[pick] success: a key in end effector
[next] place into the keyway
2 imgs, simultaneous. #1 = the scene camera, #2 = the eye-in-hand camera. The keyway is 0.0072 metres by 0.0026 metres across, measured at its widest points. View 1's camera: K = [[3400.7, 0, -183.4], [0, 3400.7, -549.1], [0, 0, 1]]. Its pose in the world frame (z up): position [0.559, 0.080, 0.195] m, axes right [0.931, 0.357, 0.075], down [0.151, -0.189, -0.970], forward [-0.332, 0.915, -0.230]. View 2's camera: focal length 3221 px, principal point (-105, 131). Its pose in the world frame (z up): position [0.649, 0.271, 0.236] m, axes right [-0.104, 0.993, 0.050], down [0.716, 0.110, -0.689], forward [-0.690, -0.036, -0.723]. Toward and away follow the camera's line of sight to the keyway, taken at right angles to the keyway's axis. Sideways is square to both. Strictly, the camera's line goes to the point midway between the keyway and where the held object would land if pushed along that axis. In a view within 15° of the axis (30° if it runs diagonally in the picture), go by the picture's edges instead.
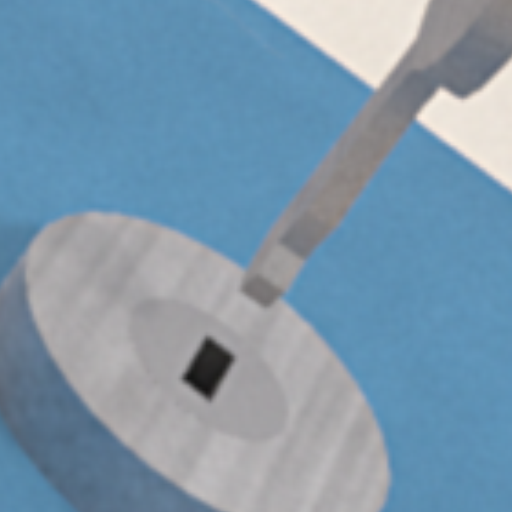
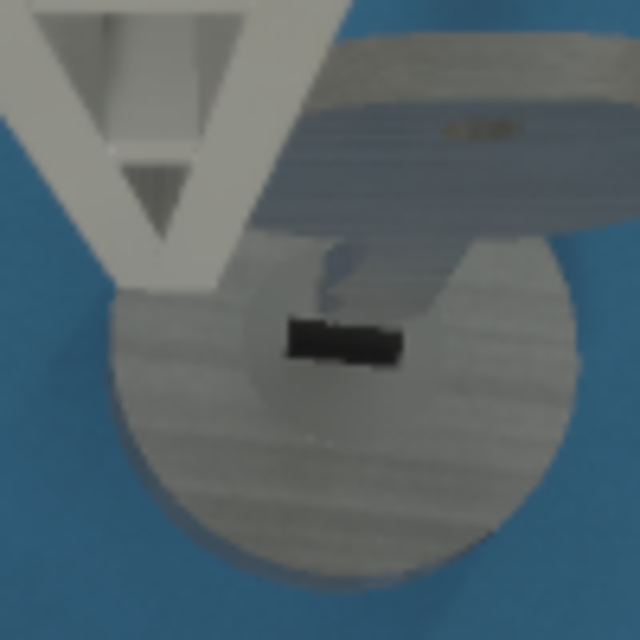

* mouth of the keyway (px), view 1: (208, 368)
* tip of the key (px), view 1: (254, 292)
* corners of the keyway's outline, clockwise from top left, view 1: (206, 334), (236, 357), (210, 403), (179, 379)
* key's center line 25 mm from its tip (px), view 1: (458, 24)
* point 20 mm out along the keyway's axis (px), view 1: (367, 160)
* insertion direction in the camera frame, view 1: [-0.49, 0.79, 0.36]
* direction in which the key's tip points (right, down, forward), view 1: [-0.49, 0.79, 0.36]
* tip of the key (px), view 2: (361, 308)
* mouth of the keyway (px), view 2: (344, 343)
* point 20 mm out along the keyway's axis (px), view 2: (390, 265)
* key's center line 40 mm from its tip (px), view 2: (468, 118)
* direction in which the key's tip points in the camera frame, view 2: [0.01, 0.29, 0.96]
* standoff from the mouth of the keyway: 6.9 mm
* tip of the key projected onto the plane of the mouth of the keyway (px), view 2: (346, 334)
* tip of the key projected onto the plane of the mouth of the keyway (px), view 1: (201, 362)

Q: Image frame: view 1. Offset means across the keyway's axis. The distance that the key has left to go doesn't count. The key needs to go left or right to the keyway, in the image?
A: Right

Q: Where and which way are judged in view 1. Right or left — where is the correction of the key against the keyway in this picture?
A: Right

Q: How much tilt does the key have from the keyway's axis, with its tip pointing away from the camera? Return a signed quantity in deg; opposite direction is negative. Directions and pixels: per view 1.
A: 0

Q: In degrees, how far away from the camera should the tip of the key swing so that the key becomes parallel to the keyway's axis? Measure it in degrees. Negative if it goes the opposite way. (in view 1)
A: 0

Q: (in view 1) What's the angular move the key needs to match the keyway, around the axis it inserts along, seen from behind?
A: 7 degrees clockwise
